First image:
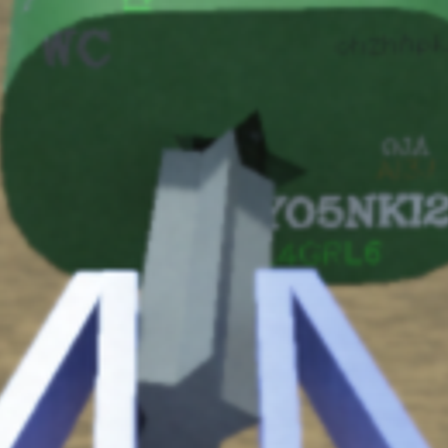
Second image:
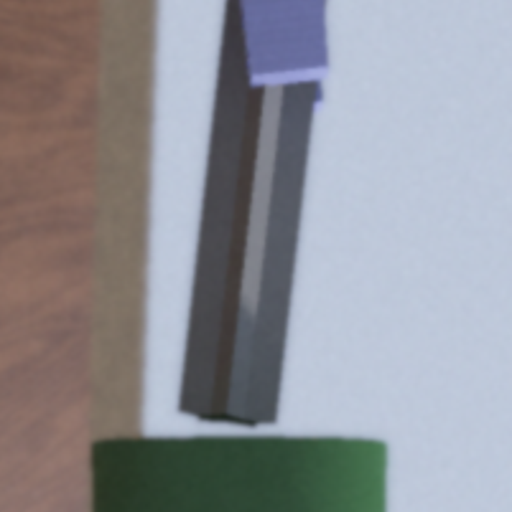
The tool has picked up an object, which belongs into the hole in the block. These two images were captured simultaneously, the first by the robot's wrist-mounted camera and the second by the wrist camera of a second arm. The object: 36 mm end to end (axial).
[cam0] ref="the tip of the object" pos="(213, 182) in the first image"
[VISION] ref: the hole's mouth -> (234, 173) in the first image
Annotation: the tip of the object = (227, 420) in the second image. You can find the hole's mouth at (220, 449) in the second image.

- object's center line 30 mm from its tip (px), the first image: (193, 375)
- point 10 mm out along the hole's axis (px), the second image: (220, 316)
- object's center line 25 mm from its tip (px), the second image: (265, 96)
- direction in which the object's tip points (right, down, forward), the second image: [-0.12, 0.99, 0.02]
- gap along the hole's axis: 2.3 mm
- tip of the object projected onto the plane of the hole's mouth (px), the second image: (227, 450)
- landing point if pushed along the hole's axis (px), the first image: (212, 166)
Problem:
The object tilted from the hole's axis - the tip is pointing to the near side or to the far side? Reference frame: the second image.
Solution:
near side
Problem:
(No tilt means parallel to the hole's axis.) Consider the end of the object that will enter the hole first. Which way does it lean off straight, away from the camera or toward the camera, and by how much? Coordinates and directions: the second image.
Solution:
Toward the camera, 3°
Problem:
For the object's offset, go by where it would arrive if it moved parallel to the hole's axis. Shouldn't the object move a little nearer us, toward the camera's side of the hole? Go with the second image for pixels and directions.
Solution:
Yes
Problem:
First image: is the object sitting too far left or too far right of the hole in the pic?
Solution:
too far left
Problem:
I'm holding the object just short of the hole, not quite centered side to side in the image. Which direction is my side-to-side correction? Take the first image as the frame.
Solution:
Rightward.
